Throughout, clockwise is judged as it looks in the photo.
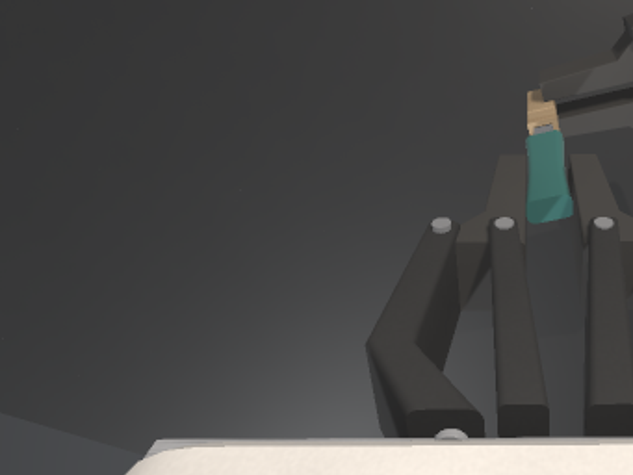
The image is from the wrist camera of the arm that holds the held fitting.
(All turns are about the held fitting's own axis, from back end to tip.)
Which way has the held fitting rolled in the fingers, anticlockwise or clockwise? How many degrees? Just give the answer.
14° anticlockwise
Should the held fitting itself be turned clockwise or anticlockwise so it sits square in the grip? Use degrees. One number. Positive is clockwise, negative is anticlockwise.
14
